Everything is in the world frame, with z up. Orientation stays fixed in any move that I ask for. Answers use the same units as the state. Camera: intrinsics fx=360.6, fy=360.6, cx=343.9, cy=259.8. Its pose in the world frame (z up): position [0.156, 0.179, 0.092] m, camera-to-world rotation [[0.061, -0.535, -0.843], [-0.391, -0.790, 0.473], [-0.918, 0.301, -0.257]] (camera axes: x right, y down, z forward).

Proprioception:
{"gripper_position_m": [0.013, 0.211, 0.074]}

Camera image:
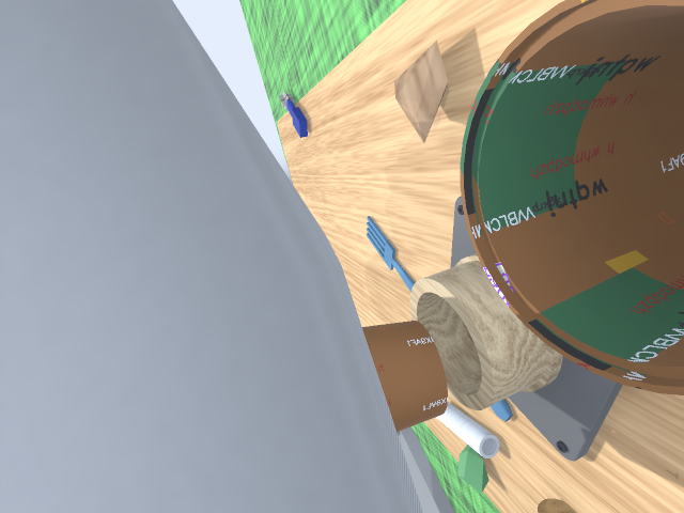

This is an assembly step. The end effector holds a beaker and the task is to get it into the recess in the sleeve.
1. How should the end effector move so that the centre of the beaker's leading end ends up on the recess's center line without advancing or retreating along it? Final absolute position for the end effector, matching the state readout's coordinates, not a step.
[0.020, 0.215, 0.074]
